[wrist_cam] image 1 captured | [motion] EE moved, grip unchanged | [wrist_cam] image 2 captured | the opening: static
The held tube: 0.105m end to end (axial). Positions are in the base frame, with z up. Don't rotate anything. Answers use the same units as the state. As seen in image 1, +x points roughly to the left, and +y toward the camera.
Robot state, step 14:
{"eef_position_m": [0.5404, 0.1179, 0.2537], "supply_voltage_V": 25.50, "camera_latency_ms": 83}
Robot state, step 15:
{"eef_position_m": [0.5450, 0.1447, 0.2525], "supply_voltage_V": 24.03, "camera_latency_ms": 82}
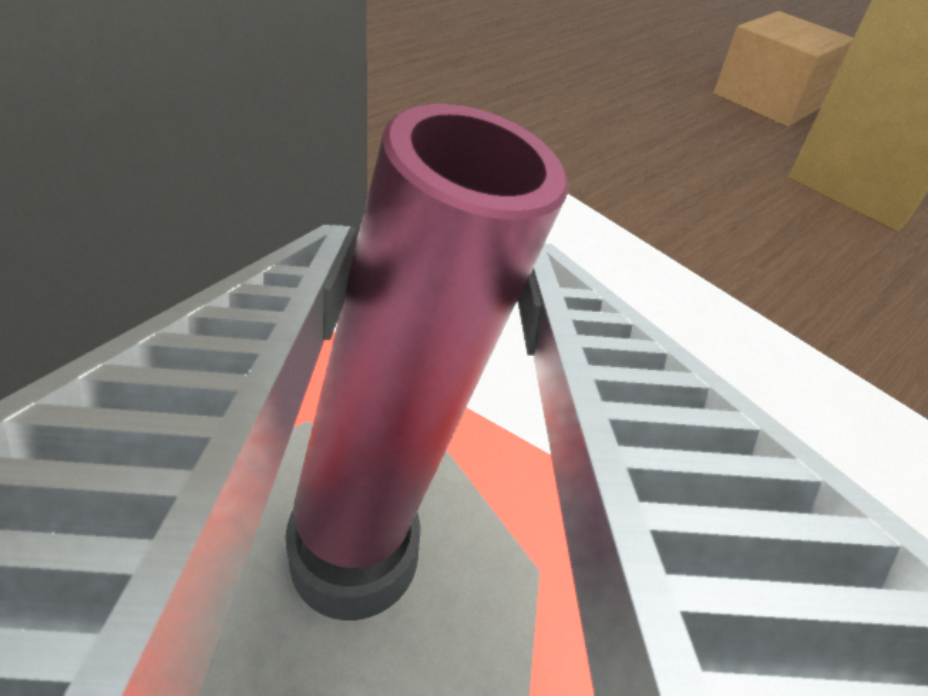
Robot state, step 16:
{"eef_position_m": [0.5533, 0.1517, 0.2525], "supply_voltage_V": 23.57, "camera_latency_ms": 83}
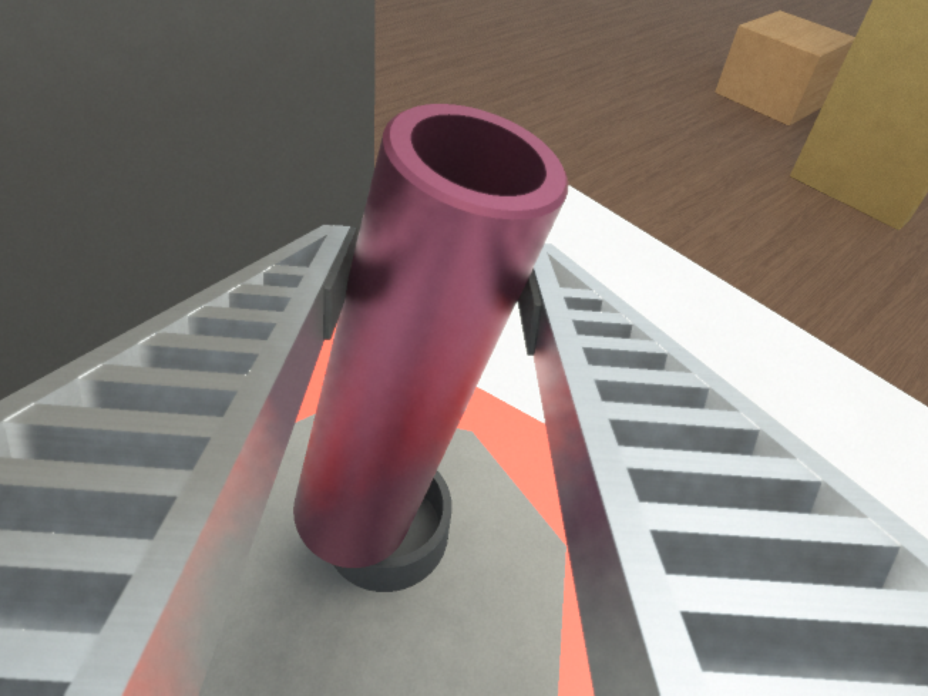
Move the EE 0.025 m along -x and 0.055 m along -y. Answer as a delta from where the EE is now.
[-0.0250, -0.0550, 0.0000]
